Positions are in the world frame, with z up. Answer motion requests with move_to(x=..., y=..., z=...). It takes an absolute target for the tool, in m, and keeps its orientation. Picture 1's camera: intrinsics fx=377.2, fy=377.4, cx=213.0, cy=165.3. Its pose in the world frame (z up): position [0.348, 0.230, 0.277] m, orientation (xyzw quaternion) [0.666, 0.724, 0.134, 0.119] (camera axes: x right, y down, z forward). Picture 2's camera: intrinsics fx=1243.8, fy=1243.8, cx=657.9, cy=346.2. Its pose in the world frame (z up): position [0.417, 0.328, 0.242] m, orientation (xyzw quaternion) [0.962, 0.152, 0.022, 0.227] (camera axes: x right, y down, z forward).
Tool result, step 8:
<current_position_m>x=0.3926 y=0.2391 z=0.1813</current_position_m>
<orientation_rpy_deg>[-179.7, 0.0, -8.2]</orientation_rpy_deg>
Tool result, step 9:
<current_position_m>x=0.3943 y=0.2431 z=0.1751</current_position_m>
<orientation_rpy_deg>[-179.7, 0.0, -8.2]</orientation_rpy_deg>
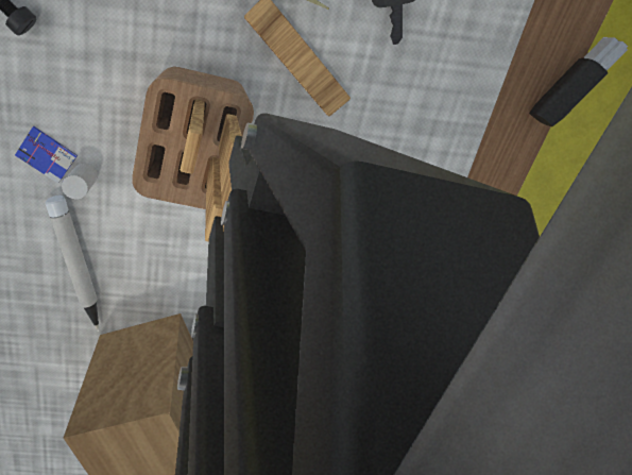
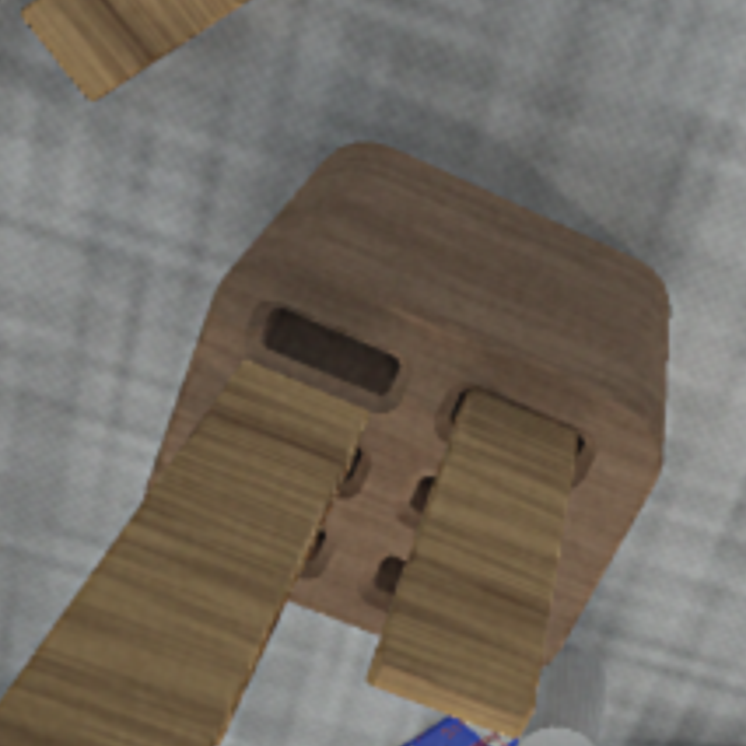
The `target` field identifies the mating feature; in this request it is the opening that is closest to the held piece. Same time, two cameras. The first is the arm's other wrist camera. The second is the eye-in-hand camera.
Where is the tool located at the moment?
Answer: x=0.3943 y=0.2431 z=0.1751
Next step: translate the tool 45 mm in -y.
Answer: move_to(x=0.3943, y=0.1981, z=0.1751)
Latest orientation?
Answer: [-179.7, 0.0, -8.2]
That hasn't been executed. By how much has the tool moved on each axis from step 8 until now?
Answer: x=0.0017 y=0.0040 z=-0.0062
